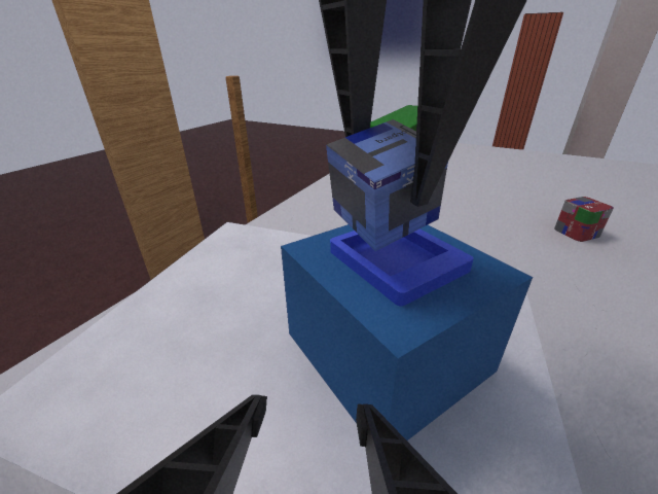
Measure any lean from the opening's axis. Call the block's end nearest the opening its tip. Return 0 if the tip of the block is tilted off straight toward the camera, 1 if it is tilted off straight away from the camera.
1
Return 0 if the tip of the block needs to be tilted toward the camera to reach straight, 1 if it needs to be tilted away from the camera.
0
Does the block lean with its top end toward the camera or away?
toward
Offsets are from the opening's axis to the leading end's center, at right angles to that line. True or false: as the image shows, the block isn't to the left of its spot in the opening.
False
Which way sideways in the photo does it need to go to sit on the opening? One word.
right
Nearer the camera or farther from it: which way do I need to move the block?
Nearer the camera.
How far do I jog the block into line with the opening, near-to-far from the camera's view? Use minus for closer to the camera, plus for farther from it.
-2.7 mm
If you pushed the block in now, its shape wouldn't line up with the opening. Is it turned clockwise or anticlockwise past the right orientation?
It's turned clockwise past it.
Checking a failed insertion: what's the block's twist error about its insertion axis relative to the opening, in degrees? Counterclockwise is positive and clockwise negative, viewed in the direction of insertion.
-4°
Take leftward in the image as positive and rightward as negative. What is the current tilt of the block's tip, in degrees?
-3°
